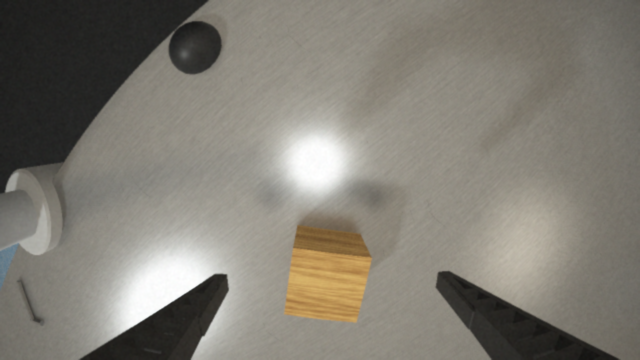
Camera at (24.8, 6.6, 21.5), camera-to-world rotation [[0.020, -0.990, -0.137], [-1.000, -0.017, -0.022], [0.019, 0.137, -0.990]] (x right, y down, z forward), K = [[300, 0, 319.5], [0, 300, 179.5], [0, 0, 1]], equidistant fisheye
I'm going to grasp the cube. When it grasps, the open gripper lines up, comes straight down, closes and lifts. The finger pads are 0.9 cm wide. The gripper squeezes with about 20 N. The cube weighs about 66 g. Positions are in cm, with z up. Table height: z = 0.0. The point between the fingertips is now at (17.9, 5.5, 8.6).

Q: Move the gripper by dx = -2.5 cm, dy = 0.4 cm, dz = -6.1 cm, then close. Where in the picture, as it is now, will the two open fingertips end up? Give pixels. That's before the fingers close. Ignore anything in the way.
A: (248, 273) and (394, 273)

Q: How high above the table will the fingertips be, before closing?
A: 2.5 cm

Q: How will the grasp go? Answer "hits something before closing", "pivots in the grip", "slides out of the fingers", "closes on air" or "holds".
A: holds

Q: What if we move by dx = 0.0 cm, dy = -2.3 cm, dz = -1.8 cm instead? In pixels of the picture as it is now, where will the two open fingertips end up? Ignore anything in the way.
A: (279, 269) and (460, 262)

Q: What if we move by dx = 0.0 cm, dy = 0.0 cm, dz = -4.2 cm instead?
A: (245, 251) and (411, 250)
